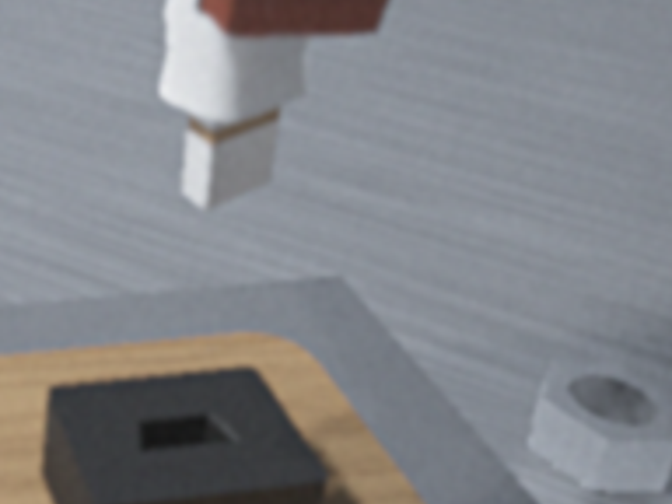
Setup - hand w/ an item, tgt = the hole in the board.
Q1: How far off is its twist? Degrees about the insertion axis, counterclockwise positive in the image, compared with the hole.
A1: +26

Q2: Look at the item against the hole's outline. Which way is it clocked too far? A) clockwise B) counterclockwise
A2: B

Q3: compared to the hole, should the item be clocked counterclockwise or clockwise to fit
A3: clockwise
